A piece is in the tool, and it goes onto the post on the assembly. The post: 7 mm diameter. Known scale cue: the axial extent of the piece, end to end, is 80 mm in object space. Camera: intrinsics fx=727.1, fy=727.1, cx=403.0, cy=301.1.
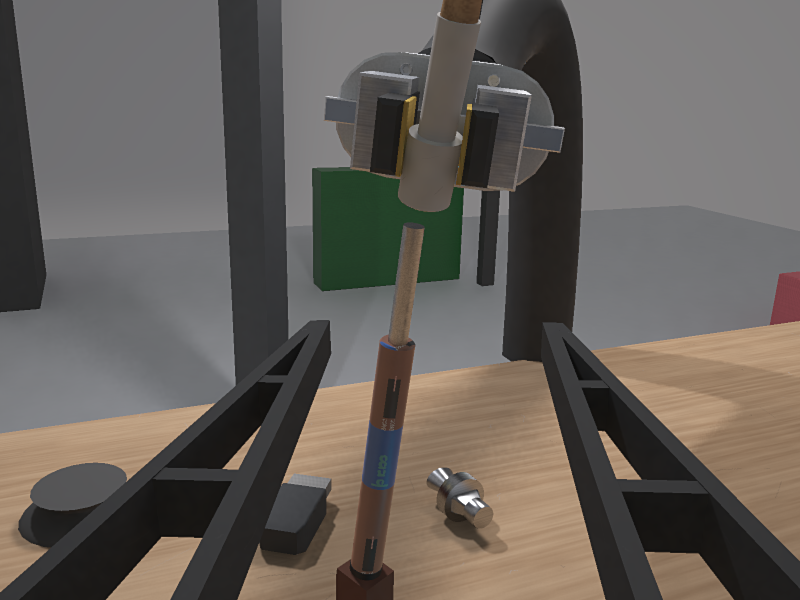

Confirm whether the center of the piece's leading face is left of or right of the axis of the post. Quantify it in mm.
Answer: right, 2.0 mm

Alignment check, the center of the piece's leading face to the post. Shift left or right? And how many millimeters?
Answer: left, 2.0 mm

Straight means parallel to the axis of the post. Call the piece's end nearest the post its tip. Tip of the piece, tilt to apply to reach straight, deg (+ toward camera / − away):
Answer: 12.4°

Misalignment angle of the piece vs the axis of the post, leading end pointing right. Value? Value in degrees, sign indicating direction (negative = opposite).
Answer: -2.5

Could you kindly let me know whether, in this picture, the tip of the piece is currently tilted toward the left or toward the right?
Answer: The tip is tilted toward the left.

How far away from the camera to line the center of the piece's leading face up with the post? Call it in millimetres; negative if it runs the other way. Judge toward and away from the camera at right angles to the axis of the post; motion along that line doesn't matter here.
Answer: 1.9

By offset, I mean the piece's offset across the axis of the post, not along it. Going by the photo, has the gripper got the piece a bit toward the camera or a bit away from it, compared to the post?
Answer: A bit toward the camera, 1.9 mm.

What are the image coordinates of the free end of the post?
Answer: (414,225)

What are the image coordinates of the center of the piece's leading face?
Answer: (423,199)

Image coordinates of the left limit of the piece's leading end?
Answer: (397,194)

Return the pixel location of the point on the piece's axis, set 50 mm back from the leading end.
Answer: (454,42)

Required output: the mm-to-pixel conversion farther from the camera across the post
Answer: 0.8

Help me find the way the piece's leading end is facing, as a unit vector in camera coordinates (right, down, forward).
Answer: [-0.16, 0.81, 0.57]

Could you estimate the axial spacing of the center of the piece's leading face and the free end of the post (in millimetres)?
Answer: 9.7 mm

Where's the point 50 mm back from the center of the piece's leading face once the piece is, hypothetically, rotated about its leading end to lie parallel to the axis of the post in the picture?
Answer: (447,35)

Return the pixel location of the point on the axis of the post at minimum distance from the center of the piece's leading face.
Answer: (418,197)
